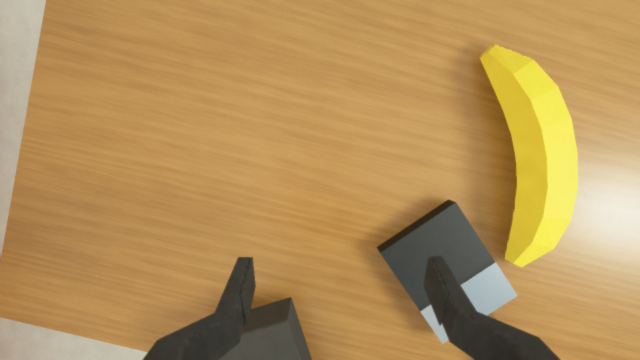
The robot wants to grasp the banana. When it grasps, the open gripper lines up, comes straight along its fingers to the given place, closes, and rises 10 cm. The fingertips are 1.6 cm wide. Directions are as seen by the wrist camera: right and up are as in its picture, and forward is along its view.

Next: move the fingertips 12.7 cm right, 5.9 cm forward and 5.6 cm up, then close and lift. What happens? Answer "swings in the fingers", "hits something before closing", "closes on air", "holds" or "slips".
holds

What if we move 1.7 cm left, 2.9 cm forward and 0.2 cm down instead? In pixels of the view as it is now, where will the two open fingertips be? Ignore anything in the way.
(232, 259) and (374, 259)

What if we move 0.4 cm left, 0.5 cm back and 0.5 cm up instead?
(243, 263) and (420, 263)

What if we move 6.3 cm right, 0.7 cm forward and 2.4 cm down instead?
(398, 320) and (560, 319)

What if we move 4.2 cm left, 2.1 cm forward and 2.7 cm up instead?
(177, 205) and (326, 205)

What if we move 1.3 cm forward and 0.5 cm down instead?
(259, 274) and (416, 274)

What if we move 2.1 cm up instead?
(254, 222) and (425, 222)

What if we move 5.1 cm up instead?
(254, 151) and (425, 151)
